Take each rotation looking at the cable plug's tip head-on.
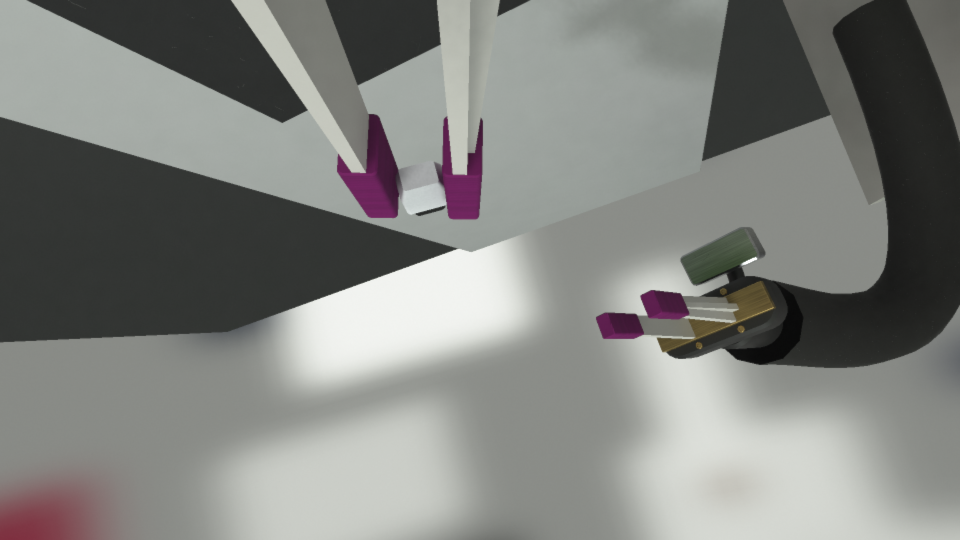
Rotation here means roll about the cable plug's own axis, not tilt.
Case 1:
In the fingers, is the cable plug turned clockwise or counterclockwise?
clockwise
